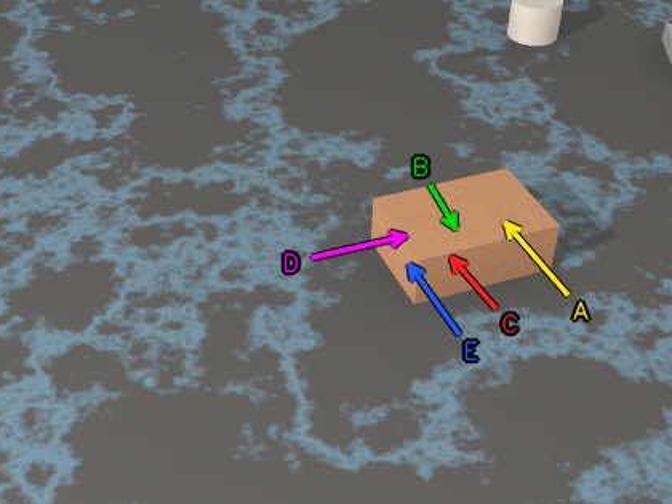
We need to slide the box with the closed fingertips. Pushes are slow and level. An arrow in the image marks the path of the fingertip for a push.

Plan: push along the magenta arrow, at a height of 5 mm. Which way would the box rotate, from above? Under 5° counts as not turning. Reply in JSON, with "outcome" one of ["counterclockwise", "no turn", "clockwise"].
{"outcome": "clockwise"}
